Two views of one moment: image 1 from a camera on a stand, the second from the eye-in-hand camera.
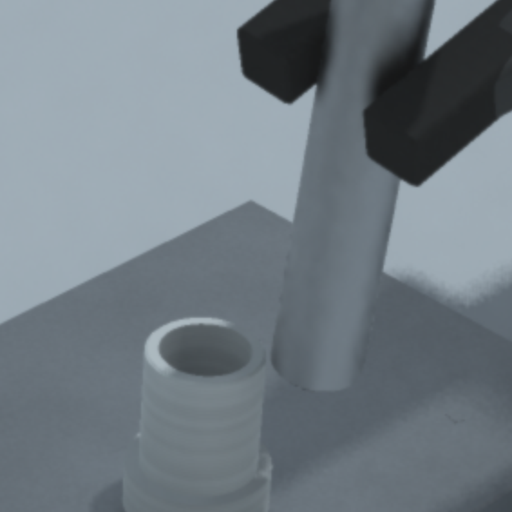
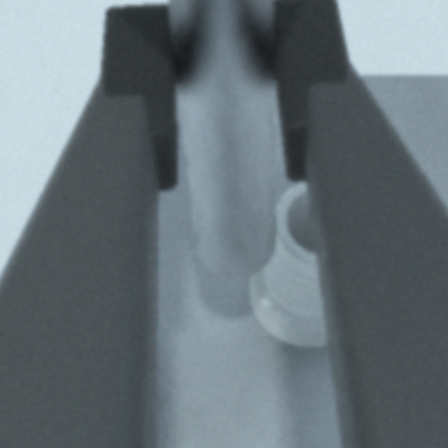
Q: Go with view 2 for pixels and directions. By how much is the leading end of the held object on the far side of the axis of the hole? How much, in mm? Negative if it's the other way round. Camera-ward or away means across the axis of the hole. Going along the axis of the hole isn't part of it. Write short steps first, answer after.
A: View 2: bottom at (236, 245), hole at (324, 221)
View 1: bottom at (315, 367), hole at (205, 349)
Let g be the gap along the axis, d the offset away from view 2's camera, and s the offset to the right in view 2
s ≈ -13.4 mm
In view 2 it looks -7.3 mm out along the axis: 0.52 g + 0.85 d + 0.05 s = -7.3
In view 1 it looks -1.4 mm out along the axis: 0.83 g - 0.31 d + 0.46 s = -1.4
Solving: g = 2.3 mm, d = -9.2 mm
Final answer: -9.2

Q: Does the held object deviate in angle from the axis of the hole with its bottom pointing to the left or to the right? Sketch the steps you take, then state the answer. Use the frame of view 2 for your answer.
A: Bottom at (236, 245)
50 mm back along its center line: (224, 51)
If it were straight, that would be at (264, 53)
The difference has a component of 39.6 px to the left
At about 7.72 px/mm, that's 39.6 / 7.72 = 5.1 mm
Its top leans asin(5.1 / 50) = 6° that way, so its bottom points to the right
Final answer: right

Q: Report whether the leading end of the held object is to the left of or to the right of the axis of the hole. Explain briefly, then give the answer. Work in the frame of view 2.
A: Bottom at (236, 245), hole at (324, 221)
Gap along the axis ≈ 2.4 mm
Pushed straight in, it lands at (235, 253)
Its miss has a component of 81.7 px to the left
Scale that way ≈ 6.08 px/mm
Offset = 81.7 / 6.08 = 13.4 mm
Final answer: left
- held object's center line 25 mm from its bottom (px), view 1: (343, 219)
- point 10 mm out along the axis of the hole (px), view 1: (209, 288)
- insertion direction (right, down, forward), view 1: [-0.06, 0.85, 0.53]
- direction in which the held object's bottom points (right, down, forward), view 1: [-0.12, 0.80, 0.59]
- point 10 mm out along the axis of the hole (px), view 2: (332, 189)
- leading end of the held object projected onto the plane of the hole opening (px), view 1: (314, 381)
